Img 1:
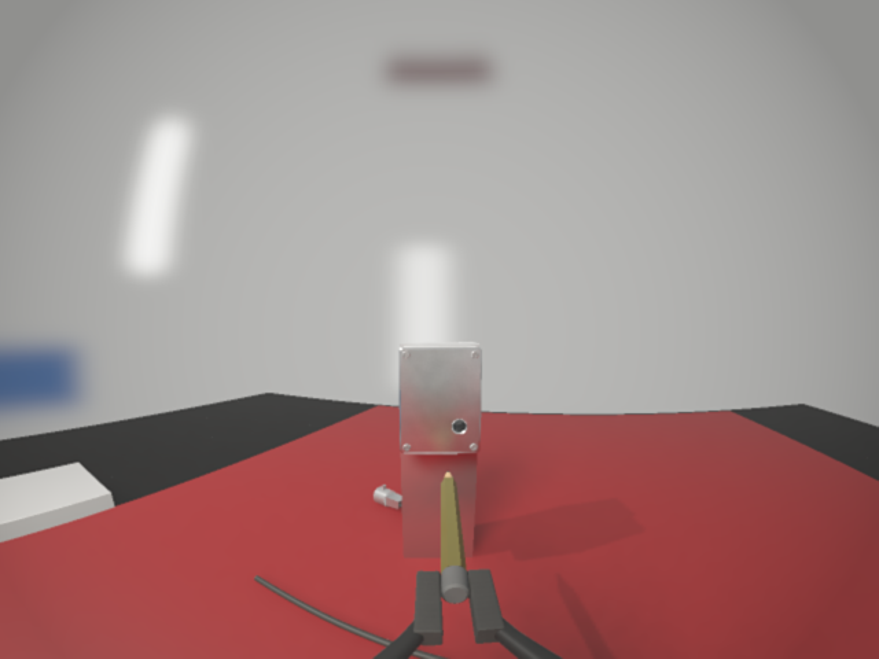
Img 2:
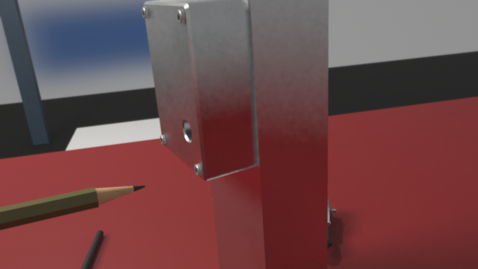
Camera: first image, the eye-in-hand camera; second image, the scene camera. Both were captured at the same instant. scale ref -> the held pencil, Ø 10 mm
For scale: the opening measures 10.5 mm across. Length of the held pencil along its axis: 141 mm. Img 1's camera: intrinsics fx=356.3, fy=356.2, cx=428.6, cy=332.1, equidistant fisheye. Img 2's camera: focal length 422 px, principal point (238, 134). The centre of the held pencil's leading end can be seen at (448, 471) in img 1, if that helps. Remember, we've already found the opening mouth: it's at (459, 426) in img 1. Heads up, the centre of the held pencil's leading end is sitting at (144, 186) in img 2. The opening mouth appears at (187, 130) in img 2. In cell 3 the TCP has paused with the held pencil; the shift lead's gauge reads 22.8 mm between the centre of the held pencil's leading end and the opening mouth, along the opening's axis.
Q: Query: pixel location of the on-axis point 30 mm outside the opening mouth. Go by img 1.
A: (463, 437)
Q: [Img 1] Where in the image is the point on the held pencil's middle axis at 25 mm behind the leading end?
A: (448, 483)
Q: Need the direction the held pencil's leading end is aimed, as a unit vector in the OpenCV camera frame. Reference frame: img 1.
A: [0.03, 0.05, 1.00]
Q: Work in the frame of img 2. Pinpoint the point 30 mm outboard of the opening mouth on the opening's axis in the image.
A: (127, 145)
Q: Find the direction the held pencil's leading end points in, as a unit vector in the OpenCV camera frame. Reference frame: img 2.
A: [0.89, -0.17, 0.42]
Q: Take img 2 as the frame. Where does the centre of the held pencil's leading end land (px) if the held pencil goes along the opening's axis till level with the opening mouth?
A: (186, 174)
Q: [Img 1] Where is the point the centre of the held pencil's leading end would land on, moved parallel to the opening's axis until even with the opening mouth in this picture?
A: (446, 460)
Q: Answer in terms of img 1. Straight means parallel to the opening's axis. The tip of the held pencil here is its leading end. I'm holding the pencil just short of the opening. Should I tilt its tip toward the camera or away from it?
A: Toward the camera.
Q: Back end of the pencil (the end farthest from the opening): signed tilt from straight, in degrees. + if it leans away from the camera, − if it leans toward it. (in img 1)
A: -3°
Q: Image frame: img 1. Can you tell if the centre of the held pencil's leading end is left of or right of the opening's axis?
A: left
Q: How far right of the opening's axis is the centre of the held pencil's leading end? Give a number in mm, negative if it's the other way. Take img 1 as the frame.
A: -15.2
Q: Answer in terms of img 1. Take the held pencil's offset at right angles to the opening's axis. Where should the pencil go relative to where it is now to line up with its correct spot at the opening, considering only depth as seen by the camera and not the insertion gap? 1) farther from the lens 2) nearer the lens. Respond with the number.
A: 2
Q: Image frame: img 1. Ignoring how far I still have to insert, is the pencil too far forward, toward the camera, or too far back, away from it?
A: It's too far back.
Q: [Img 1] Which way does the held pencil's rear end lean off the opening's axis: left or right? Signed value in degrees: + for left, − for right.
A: 1
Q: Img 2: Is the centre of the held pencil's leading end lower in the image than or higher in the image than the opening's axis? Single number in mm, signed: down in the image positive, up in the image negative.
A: 21.7
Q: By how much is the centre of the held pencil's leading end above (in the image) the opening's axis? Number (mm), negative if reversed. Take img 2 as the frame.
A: -21.7
